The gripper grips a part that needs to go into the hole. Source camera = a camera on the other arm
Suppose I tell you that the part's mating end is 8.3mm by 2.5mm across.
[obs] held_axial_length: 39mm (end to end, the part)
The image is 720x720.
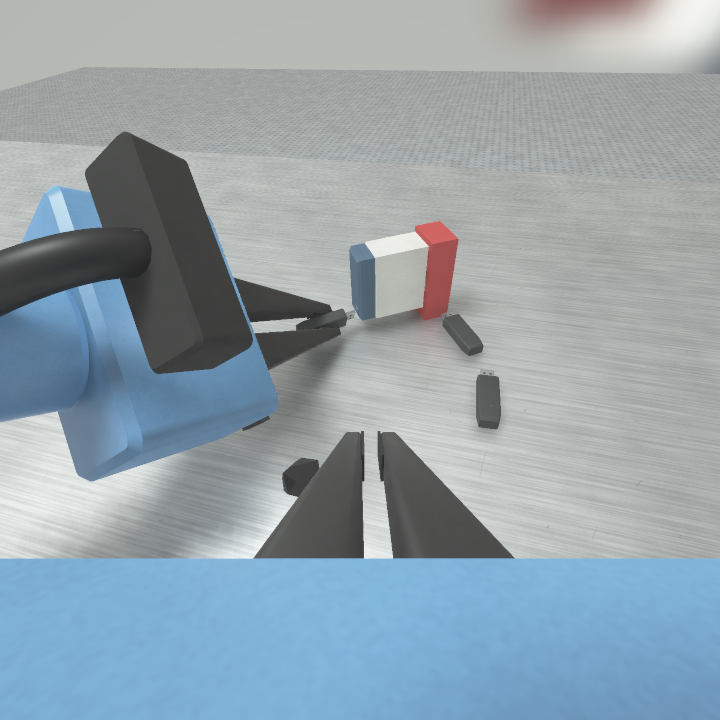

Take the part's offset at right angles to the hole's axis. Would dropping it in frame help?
No
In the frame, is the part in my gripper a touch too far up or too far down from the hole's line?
down
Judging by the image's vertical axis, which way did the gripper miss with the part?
Down
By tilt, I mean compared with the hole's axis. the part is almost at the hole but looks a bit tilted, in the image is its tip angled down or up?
its tip is angled up.
